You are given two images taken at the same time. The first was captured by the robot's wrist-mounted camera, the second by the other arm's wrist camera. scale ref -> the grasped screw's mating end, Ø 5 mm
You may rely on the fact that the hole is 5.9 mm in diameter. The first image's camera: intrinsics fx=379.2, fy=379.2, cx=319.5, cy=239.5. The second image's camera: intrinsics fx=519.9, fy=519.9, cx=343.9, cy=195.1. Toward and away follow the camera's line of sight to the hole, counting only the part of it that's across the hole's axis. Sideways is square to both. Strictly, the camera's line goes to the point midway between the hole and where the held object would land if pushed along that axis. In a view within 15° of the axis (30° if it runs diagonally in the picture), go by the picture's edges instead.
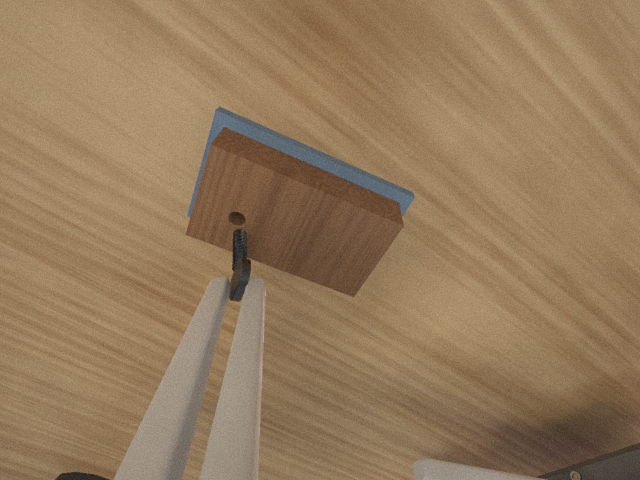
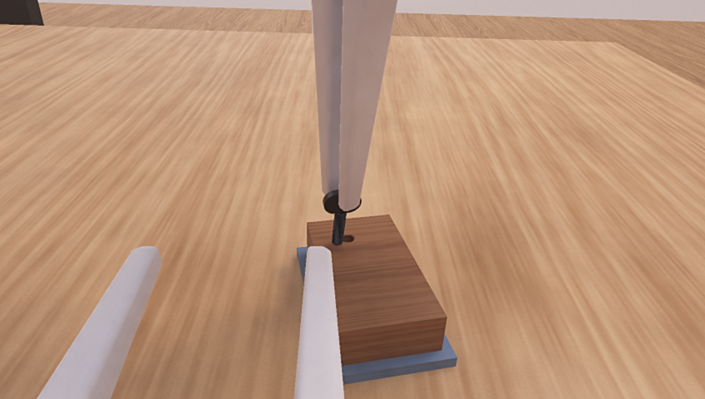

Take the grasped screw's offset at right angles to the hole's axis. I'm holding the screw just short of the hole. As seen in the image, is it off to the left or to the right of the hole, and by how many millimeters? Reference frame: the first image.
To the right, 3.0 mm
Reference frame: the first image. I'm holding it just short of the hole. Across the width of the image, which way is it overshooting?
To the right.
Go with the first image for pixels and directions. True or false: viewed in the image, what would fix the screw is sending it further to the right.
False
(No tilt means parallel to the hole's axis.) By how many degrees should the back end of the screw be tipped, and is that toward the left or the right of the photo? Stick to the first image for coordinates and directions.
13°, toward the left.
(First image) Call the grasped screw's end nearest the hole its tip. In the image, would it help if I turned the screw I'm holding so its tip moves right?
Yes
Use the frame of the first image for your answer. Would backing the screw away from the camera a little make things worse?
Yes
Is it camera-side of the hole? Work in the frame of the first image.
No.
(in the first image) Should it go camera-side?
Yes.
